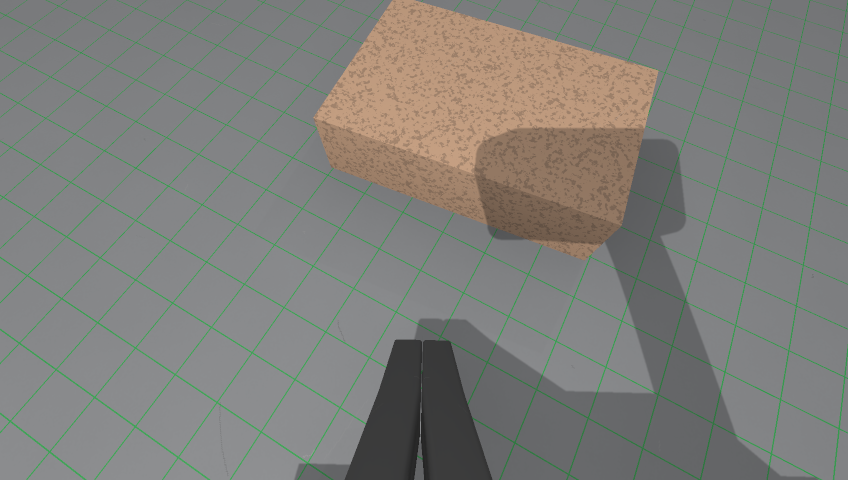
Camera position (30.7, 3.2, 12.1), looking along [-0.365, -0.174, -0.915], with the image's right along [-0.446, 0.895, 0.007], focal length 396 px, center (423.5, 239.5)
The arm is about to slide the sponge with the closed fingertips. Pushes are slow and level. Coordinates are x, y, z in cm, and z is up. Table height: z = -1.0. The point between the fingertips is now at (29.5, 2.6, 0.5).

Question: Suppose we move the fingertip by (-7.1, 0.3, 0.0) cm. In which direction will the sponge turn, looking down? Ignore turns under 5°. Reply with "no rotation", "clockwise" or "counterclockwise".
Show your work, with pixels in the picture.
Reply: The push goes from (422, 363) to (521, 175).
In the picture, it goes mostly up.
The center of mass is at (485, 121).
The push's line passes right of the center of mass.
Pushing up, right of the center of mass, turns it counterclockwise.
Answer: counterclockwise

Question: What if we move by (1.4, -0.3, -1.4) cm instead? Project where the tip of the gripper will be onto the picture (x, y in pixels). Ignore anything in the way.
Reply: (391, 406)
